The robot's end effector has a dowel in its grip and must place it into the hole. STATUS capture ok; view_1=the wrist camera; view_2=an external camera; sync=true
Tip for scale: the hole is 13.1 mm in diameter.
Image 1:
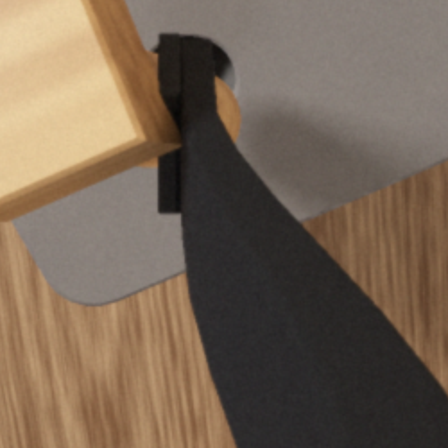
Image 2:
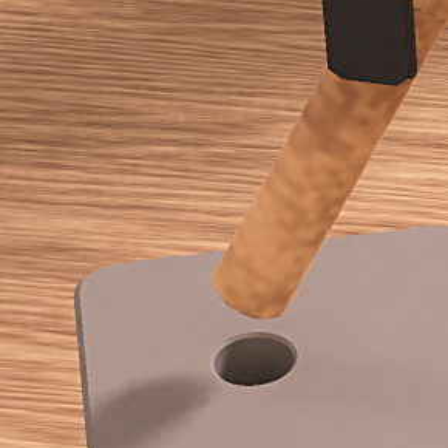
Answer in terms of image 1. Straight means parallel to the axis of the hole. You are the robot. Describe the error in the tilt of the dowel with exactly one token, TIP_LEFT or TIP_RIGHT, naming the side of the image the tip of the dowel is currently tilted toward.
TIP_RIGHT

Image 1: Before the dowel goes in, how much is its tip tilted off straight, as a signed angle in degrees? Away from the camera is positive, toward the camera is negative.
+28°

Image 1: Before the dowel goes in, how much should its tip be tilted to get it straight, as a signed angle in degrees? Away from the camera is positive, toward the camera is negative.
-28°

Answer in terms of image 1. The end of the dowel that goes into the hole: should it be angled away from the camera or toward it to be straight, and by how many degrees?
Toward the camera, 28°
